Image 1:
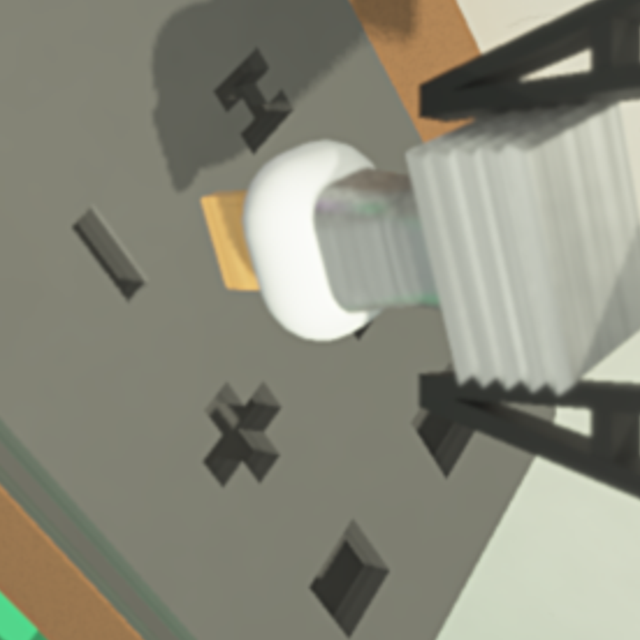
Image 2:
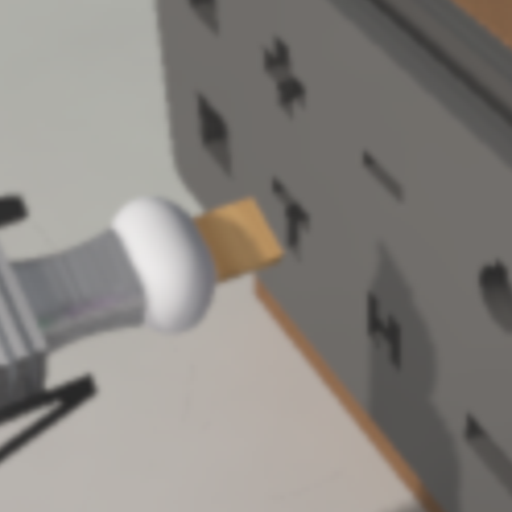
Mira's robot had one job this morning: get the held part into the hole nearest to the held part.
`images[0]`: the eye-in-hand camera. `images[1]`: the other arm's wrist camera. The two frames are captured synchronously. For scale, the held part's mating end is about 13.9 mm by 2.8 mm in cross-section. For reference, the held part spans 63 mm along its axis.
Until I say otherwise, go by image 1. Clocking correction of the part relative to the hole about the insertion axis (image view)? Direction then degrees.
CCW 21 deg

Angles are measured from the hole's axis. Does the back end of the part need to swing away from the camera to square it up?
Yes

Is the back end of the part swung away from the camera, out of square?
No

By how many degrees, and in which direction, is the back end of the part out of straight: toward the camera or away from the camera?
2°, toward the camera

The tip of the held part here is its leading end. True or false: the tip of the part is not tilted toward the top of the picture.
False

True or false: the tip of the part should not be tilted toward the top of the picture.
True

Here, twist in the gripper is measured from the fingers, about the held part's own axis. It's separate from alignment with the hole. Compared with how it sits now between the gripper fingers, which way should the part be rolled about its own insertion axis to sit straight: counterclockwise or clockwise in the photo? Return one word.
clockwise

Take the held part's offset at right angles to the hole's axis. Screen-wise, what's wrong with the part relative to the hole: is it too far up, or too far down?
It's too far up on the screen.

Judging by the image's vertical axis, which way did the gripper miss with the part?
Up
